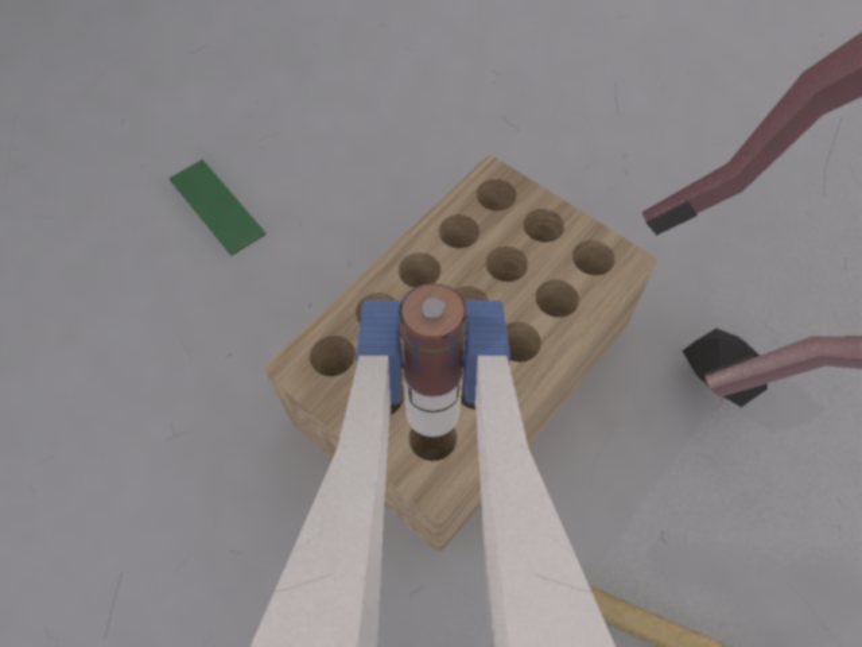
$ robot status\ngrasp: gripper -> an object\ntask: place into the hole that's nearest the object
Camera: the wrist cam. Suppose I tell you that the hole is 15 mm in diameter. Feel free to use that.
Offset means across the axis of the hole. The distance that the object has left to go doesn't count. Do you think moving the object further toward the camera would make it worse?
Yes
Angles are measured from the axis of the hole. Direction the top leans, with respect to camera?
Away from the camera.
